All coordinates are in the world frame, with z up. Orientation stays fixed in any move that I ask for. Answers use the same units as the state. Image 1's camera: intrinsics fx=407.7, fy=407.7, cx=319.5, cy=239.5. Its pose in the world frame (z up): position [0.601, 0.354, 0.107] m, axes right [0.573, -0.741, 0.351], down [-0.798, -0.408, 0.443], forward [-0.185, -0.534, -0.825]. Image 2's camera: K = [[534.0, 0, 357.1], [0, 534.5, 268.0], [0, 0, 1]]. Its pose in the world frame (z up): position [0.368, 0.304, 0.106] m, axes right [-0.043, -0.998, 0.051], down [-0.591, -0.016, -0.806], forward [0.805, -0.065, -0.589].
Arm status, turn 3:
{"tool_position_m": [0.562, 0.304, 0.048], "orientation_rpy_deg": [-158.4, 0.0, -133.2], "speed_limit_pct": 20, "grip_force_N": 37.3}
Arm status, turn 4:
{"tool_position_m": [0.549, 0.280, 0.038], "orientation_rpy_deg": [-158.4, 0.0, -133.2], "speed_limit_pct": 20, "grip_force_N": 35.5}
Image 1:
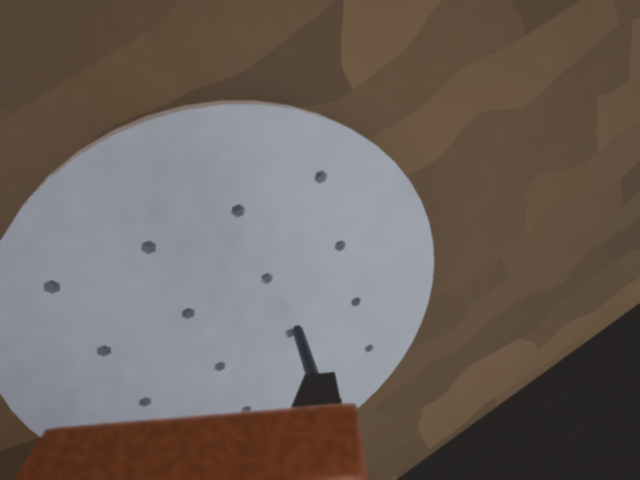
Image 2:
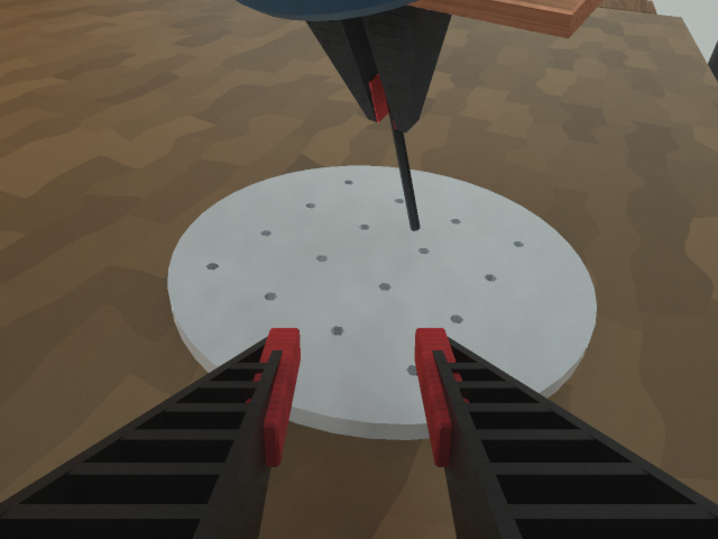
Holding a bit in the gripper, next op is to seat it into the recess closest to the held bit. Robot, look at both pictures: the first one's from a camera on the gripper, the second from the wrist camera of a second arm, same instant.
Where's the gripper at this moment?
[0.549, 0.280, 0.038]
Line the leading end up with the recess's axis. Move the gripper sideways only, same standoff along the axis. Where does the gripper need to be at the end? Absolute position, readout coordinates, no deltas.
[0.543, 0.277, 0.038]
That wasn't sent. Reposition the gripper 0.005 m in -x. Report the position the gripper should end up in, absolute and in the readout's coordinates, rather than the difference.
[0.544, 0.280, 0.038]
